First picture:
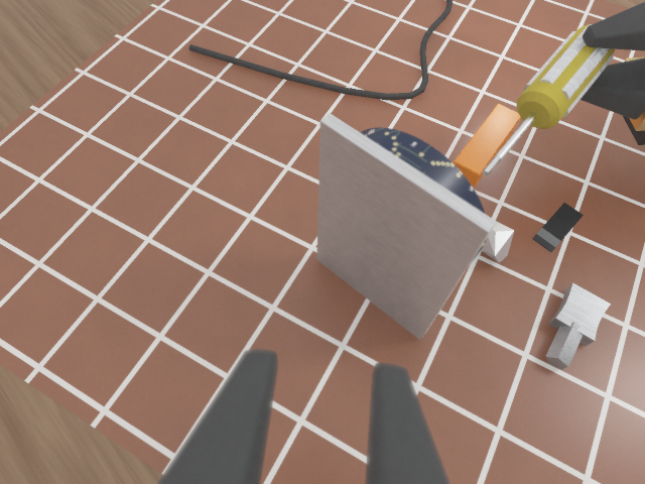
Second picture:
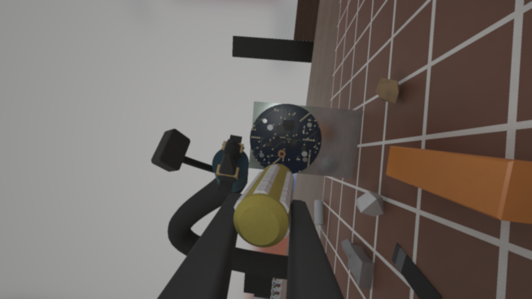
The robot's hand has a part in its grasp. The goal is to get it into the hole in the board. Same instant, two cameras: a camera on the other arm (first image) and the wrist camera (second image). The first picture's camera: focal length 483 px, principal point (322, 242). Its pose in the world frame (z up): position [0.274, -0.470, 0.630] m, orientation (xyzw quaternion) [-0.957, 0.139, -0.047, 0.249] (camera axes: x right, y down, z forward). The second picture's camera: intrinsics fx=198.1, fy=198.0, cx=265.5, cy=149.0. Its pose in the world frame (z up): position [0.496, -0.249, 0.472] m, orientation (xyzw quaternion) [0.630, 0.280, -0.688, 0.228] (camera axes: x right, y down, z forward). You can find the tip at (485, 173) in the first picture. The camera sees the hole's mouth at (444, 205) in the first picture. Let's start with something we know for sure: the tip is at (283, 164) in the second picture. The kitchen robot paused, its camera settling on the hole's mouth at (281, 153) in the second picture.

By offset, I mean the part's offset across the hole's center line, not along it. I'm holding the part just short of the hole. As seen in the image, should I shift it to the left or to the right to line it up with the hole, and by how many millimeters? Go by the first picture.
To the left, 3.8 mm
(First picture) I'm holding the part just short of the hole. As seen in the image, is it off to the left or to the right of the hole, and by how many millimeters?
To the right, 3.8 mm
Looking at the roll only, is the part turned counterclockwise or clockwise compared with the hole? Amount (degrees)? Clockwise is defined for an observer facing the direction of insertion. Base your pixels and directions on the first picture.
Hard to tell from this view: probably between 20.0 degrees clockwise and 29.0 degrees counterclockwise. I'd look again from closer, or from another side.
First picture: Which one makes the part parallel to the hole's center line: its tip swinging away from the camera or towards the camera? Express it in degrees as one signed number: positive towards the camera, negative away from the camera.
6.1
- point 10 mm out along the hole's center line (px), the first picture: (457, 190)
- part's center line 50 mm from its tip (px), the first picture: (545, 101)
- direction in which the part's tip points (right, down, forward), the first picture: [-0.65, 0.70, -0.29]
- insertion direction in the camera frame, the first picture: [-0.65, 0.65, -0.38]
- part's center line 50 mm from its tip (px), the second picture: (275, 183)
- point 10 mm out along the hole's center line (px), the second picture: (281, 156)
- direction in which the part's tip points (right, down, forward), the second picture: [0.17, -0.15, 0.97]
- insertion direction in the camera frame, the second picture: [0.07, -0.17, 0.98]
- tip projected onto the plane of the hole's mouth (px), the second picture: (282, 157)
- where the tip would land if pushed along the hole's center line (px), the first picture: (451, 212)
